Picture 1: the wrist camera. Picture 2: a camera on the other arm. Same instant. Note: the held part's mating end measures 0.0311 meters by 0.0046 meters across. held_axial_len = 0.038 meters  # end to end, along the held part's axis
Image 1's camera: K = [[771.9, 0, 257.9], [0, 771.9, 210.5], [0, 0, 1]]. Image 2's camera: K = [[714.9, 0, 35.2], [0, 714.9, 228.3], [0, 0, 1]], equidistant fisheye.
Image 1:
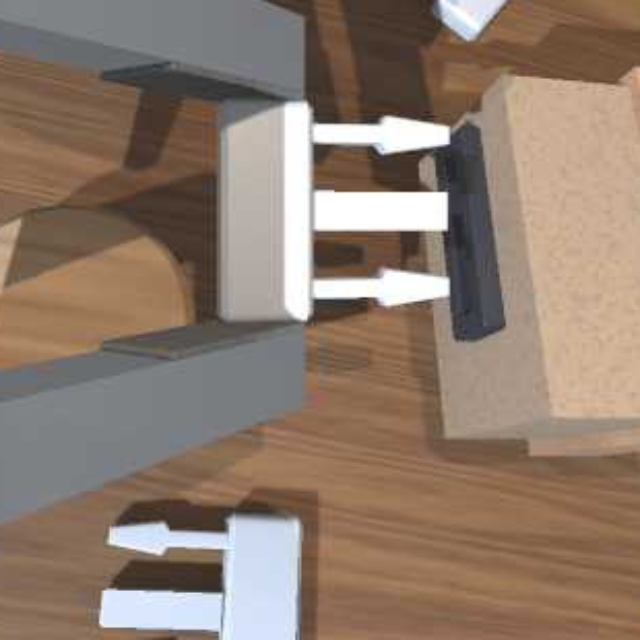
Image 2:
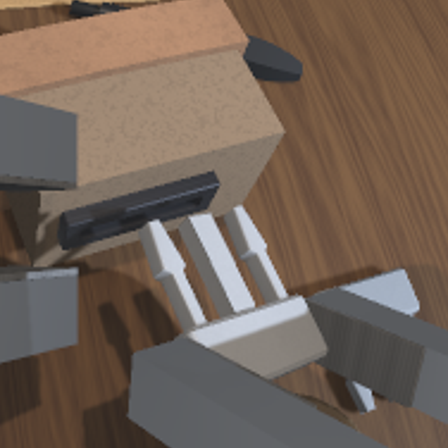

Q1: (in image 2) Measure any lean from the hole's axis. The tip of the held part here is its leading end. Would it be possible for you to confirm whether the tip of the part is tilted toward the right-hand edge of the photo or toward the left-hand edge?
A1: It is tilted toward the left-hand edge.

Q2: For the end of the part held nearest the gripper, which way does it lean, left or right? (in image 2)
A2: right

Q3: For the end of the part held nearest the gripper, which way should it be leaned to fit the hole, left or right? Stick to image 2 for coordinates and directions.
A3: left

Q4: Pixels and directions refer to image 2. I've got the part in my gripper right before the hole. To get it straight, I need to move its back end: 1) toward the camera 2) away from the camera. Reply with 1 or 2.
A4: 1

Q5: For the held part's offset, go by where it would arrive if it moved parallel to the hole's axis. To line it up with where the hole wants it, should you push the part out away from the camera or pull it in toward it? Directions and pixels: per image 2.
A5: Push out

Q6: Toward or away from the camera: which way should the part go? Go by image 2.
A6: Away from the camera

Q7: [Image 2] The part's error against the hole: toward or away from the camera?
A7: Toward

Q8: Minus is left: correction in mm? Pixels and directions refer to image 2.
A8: -10 mm
